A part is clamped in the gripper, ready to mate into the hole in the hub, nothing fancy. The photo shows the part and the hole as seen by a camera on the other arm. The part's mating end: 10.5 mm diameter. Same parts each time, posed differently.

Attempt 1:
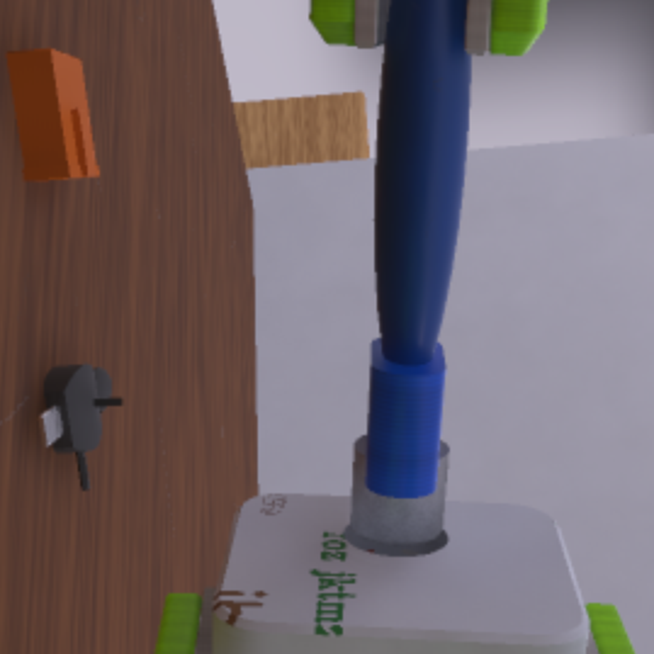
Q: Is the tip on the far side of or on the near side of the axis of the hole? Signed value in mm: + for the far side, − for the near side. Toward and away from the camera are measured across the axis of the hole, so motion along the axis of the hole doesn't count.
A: 0.0
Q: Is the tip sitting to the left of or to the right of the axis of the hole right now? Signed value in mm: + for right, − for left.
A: 0.0
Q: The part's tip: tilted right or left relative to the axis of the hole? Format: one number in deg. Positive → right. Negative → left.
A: 0
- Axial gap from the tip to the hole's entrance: 0.9 mm

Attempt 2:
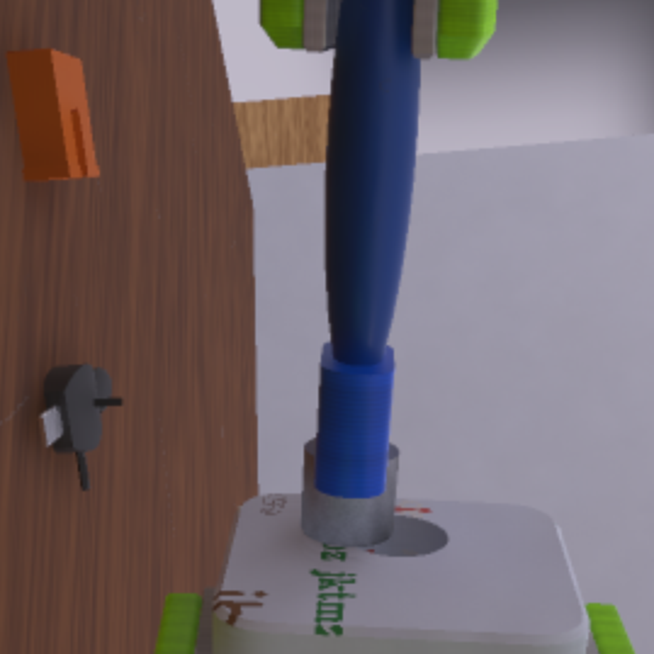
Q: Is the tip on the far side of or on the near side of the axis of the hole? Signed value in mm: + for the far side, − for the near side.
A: -0.3
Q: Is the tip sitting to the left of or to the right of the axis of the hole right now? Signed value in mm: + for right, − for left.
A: -5.6
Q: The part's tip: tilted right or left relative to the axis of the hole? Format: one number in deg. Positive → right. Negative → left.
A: -1
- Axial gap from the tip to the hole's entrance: 0.4 mm

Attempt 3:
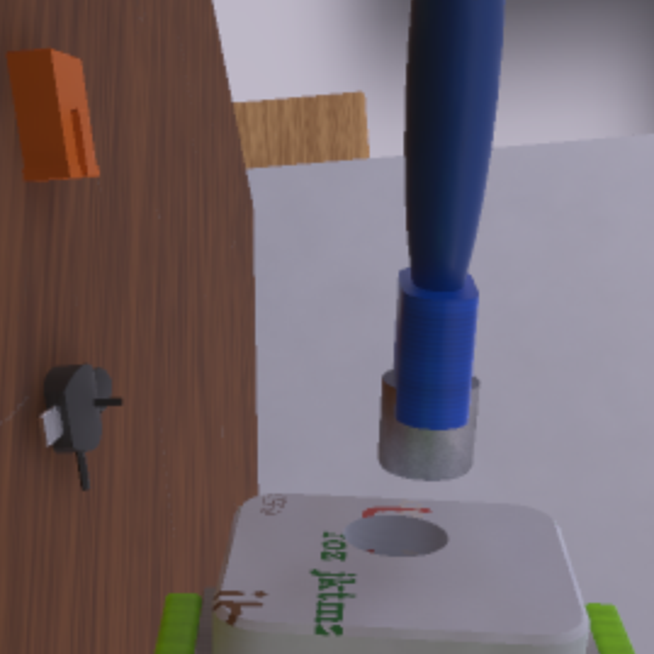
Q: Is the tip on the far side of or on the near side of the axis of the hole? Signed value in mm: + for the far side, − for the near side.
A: 0.5
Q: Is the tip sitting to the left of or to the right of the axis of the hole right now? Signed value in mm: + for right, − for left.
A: 2.7
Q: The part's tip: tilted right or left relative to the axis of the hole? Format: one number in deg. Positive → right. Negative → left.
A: 0
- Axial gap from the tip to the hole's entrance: 8.4 mm

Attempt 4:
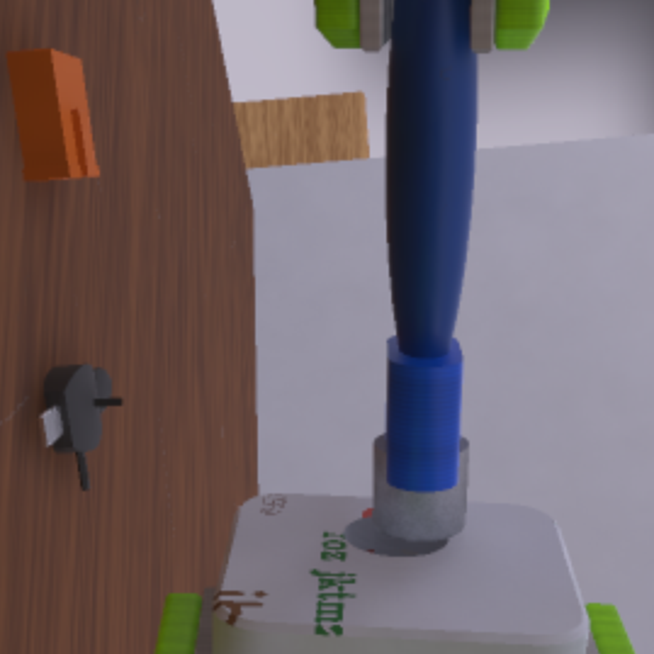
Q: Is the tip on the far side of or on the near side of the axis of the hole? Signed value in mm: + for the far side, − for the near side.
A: -0.3
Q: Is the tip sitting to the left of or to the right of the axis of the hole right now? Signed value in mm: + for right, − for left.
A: 2.5
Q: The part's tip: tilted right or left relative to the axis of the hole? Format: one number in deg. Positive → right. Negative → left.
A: 2
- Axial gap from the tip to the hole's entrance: 1.5 mm

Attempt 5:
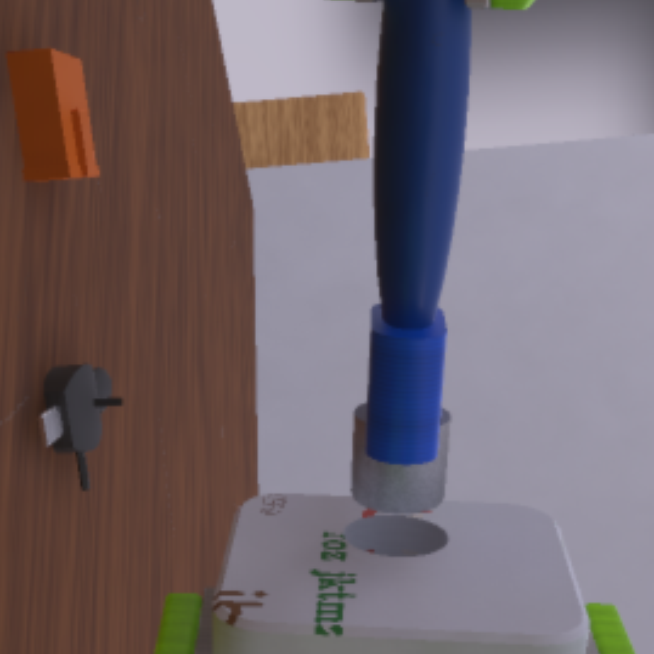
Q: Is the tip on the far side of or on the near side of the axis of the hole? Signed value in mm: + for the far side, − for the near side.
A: 0.0
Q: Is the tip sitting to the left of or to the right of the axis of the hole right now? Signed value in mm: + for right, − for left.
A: -0.1
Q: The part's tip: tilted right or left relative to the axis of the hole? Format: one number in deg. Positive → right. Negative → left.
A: 0
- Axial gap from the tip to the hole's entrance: 4.6 mm

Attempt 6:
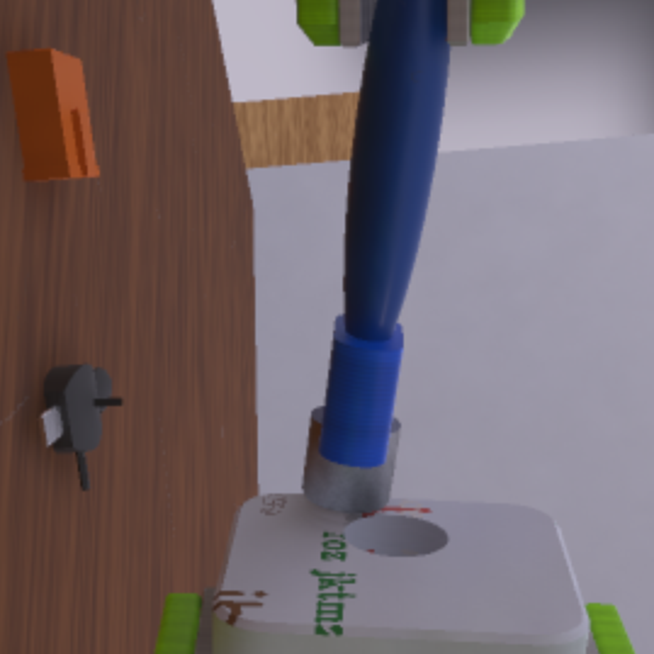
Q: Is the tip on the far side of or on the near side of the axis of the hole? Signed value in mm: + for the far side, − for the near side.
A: 8.2
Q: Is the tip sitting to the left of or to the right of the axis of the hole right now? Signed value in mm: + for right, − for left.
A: -6.1
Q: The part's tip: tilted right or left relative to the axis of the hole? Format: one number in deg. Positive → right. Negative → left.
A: -5
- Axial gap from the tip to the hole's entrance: 1.1 mm

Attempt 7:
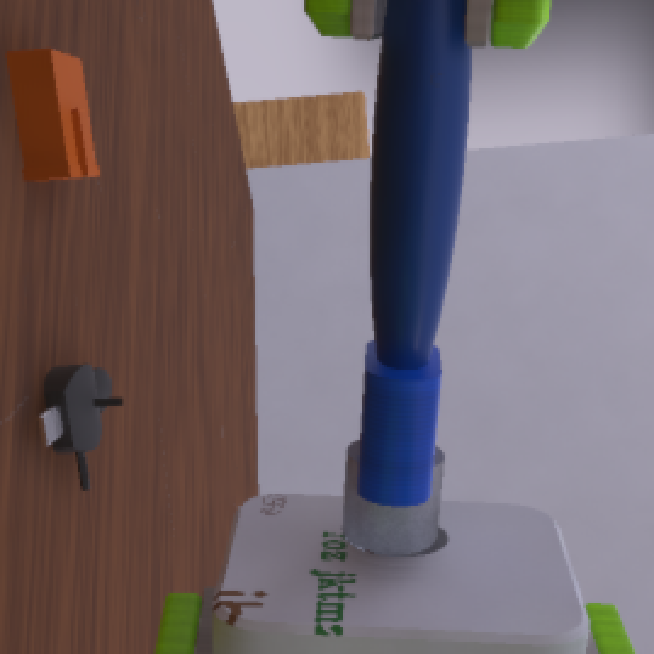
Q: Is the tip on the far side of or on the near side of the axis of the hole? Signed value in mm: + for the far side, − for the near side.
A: -4.4
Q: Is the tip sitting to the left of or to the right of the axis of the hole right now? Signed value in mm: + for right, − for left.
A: -0.7
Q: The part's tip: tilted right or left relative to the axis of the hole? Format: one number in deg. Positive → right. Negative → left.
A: -1
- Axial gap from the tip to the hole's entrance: 1.8 mm

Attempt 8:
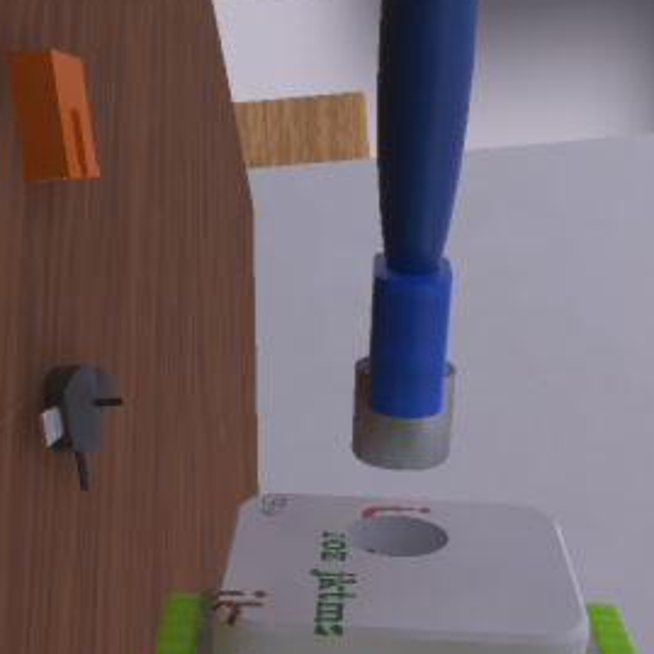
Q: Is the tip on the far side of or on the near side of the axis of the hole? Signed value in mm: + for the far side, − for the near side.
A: -2.7
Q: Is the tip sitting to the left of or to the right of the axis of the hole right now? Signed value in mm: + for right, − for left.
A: -0.1
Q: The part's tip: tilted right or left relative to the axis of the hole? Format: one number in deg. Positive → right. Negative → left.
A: 0
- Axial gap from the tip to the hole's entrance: 10.5 mm
